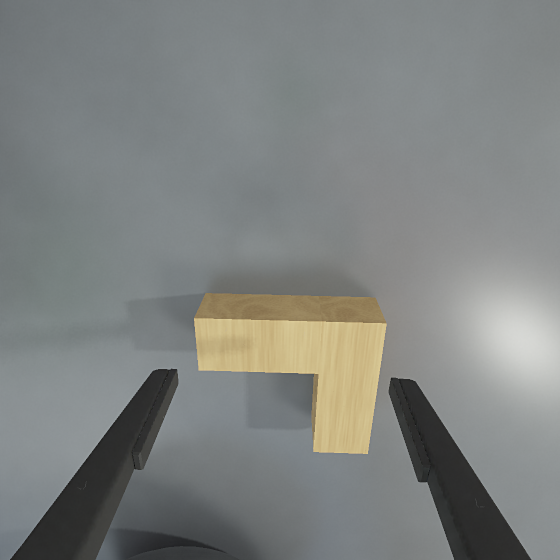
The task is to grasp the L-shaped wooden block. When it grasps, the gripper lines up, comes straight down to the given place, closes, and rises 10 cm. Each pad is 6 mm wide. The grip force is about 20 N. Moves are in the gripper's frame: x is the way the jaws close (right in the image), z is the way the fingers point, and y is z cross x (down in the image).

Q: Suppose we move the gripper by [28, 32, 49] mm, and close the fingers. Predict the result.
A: It's held firmly, and lifts cleanly.

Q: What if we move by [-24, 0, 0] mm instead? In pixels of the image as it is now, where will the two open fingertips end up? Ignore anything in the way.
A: [107, 372] and [317, 381]

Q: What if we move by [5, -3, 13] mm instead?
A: [199, 348] and [394, 356]
